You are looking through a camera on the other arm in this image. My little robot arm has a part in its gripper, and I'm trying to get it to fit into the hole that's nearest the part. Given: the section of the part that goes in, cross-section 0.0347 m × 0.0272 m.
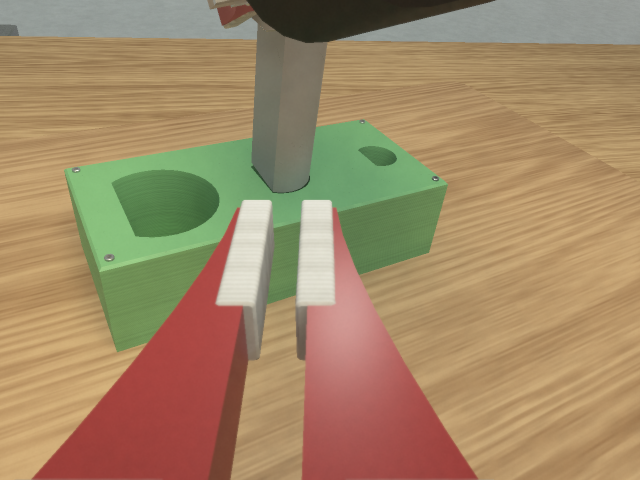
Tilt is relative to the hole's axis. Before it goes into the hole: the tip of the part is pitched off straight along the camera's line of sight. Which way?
Away from the lens
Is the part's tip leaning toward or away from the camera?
It's leaning away from the camera.
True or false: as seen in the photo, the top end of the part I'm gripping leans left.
False
